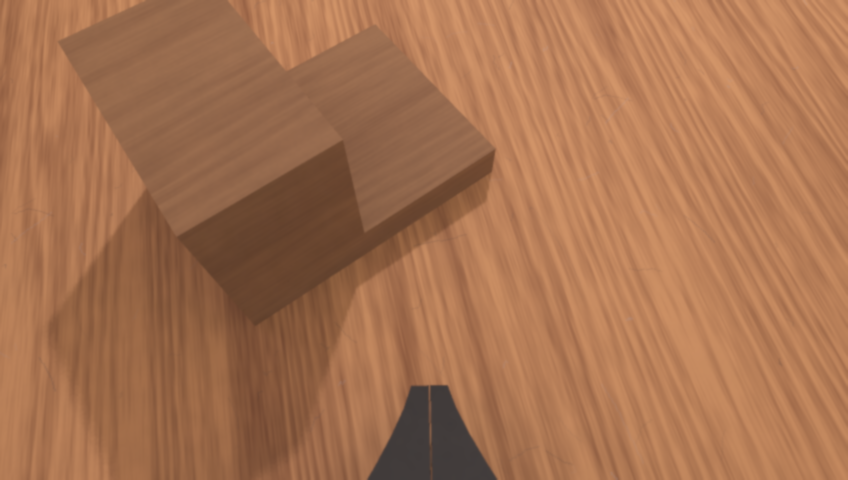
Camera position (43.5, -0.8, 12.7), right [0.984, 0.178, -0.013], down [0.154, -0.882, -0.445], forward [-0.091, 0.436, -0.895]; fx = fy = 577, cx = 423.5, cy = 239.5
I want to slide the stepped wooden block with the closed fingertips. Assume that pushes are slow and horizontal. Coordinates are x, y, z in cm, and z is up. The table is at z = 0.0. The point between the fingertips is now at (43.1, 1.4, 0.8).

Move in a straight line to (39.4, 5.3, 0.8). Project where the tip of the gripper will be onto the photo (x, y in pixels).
(307, 210)

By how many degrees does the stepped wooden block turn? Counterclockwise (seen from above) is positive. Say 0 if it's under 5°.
0
